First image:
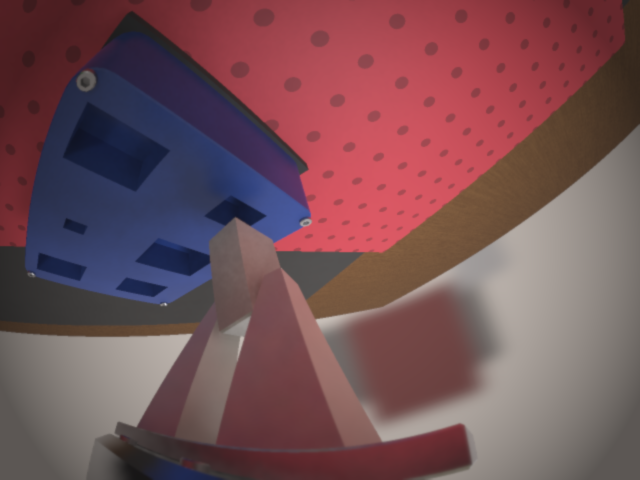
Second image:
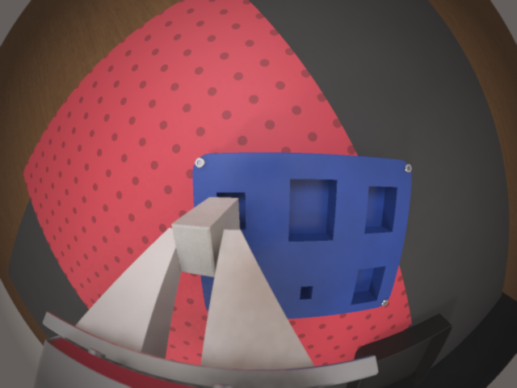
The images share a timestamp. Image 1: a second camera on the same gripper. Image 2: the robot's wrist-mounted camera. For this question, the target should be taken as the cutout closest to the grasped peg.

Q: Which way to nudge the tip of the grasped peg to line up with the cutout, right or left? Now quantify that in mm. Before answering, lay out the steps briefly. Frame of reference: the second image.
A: Tip at [225, 216], cutout at [231, 211]
Gap along the axis ≈ 12.9 mm
Pushed straight in, it lands at [228, 211]
Its miss has a component of 2.4 px left
Scale that way ≈ 1.61 px/mm
Offset = 2.4 / 1.61 = 1.5 mm
=> 1.5 mm right
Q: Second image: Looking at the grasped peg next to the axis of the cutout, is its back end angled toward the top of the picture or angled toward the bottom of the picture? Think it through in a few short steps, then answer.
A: Tip at [225, 216]
30 mm back along its center line: [203, 241]
If it were straight, that would be at [213, 233]
The difference has a component of 8.0 px toward the bottom of the picture
At about 2.25 px/mm, that's 8.0 / 2.25 = 3.6 mm
Its back end leans asin(3.6 / 30) = 7° that way, so its tip points toward the top of the picture
=> down
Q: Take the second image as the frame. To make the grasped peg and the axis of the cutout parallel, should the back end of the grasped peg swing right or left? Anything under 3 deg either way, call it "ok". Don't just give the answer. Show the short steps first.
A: Tip at [225, 216]
30 mm back along its center line: [203, 241]
If it were straight, that would be at [213, 233]
The difference has a component of 10.8 px left
At about 2.28 px/mm, that's 10.8 / 2.28 = 4.7 mm
Its back end leans asin(4.7 / 30) = 9° that way, so its tip points right
=> right
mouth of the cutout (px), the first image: [236, 215]
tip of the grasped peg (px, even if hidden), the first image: [241, 239]
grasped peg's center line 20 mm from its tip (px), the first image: [248, 279]
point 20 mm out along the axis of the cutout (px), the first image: [240, 255]
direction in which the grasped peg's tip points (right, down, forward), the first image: [-0.33, -0.76, 0.56]
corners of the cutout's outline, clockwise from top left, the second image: [216, 192], [245, 192], [245, 229], [218, 229]
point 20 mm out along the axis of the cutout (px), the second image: [225, 219]
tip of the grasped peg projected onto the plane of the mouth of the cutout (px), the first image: [238, 214]
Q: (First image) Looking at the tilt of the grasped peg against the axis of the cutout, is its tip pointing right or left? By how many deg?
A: 2 deg left
